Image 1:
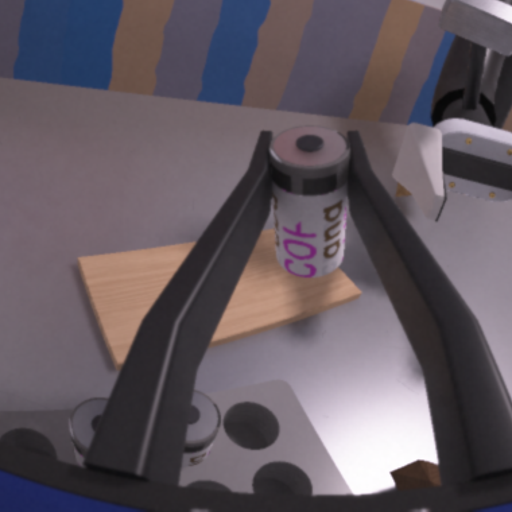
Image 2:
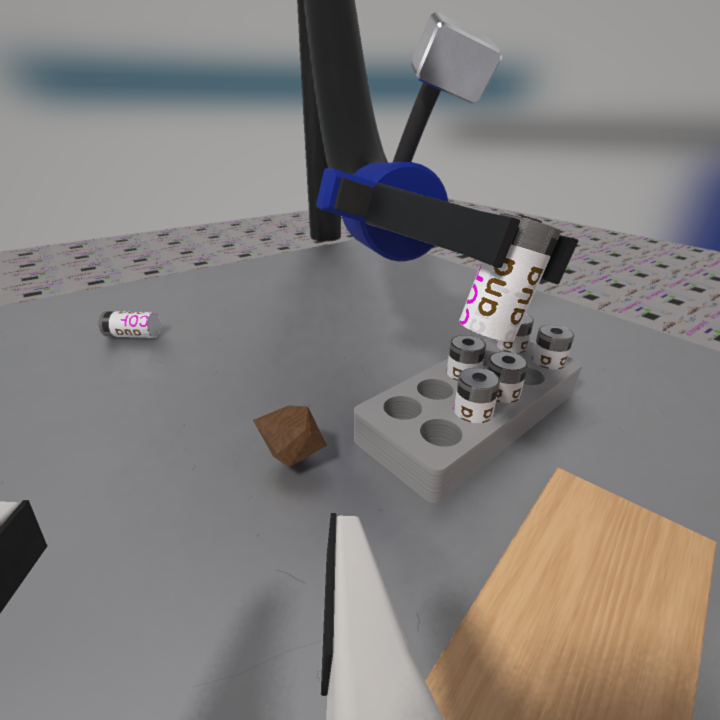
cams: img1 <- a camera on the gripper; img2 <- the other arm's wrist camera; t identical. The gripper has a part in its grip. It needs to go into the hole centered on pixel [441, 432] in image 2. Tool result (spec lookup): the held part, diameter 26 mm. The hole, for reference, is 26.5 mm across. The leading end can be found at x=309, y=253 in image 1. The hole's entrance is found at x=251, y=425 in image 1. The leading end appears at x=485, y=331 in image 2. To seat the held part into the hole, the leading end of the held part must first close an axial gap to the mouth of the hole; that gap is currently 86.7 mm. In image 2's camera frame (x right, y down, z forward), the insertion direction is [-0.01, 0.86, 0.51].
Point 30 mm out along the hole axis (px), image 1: x=267, y=395
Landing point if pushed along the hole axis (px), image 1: x=257, y=373
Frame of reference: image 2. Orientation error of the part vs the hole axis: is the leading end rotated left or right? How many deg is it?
12° left
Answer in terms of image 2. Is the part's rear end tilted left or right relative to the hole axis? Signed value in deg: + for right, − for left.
12
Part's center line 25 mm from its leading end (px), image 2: x=507, y=278
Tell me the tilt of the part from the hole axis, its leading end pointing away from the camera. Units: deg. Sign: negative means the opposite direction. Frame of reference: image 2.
-14
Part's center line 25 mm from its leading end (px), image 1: x=309, y=204
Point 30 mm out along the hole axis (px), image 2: x=446, y=393
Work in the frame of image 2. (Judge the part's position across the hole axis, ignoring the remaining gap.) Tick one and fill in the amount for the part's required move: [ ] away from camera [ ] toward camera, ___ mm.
Away from camera, 27.4 mm
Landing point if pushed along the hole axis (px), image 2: x=461, y=467
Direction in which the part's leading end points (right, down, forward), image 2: [-0.28, 0.90, 0.34]
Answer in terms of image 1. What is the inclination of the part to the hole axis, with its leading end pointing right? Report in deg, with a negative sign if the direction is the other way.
15
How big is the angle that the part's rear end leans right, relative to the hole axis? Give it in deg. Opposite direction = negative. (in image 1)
-15
